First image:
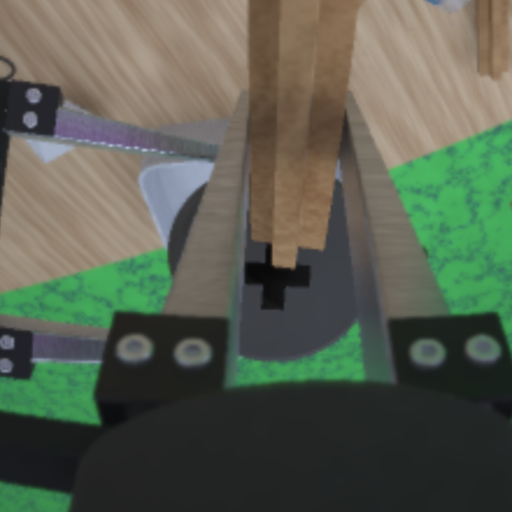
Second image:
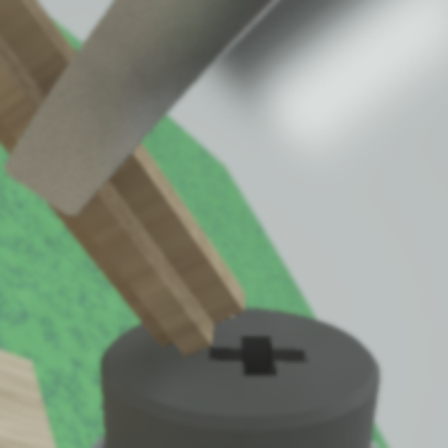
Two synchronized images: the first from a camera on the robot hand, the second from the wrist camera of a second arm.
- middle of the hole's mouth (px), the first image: x=275, y=274
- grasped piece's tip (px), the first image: x=288, y=236
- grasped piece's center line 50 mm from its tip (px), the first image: x=296, y=133
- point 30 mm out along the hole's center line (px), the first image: x=298, y=285
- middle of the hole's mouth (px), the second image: x=257, y=354
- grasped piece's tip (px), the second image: x=203, y=322
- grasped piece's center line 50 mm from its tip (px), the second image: x=70, y=142
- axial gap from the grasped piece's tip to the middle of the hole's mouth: 7.0 mm
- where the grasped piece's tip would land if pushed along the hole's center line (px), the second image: x=203, y=350
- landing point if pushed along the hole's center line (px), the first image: x=283, y=235

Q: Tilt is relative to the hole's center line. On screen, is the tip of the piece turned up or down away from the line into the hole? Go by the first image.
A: down

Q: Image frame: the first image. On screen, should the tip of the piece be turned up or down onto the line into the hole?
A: up

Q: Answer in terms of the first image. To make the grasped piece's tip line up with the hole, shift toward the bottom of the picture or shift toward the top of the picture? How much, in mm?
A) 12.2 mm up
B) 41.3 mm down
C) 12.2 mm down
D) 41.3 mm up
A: C

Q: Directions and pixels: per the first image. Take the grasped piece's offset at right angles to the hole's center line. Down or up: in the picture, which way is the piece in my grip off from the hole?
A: up

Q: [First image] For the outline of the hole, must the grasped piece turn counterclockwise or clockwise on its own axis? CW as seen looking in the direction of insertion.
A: counterclockwise

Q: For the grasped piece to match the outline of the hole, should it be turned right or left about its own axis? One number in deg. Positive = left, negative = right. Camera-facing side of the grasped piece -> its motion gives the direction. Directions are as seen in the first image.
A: -8

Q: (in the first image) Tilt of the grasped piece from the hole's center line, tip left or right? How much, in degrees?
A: right, 9 deg

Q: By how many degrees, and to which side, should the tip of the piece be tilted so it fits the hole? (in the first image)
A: 9° to the left

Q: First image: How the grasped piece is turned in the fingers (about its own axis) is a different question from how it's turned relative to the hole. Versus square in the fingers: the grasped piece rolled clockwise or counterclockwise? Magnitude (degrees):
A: clockwise, 8 deg

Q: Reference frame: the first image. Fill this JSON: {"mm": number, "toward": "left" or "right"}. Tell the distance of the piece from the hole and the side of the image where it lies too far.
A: {"mm": 2.7, "toward": "right"}
